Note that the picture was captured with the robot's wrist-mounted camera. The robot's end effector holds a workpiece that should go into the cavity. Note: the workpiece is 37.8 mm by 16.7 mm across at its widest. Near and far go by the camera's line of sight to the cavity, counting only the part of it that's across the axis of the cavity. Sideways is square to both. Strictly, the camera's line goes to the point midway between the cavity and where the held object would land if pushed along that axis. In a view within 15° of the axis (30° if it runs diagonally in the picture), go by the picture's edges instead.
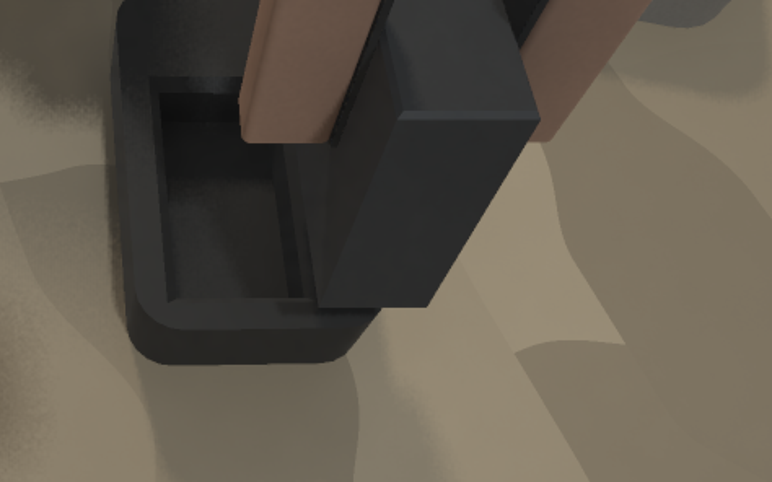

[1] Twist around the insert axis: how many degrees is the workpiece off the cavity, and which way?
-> 3°, clockwise
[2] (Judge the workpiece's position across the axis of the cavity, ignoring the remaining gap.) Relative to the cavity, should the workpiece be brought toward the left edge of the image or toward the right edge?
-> It should be brought toward the left edge.
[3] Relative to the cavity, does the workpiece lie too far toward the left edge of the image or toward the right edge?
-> It lies too far toward the right edge.
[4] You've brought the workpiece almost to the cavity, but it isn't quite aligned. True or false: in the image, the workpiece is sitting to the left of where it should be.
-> False
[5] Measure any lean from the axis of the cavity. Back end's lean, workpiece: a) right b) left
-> b
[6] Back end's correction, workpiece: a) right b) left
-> a
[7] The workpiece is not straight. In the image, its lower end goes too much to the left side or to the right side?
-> right
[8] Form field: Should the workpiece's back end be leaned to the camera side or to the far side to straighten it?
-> The back end should be leaned 5° to the camera side.
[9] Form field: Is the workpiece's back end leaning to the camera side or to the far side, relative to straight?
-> The back end leans 5° to the far side.
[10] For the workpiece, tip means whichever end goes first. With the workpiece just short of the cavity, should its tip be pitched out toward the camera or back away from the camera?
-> Back away from the camera
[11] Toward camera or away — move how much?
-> 4.1 mm away from the camera.
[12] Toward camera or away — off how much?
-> 4.1 mm toward the camera.
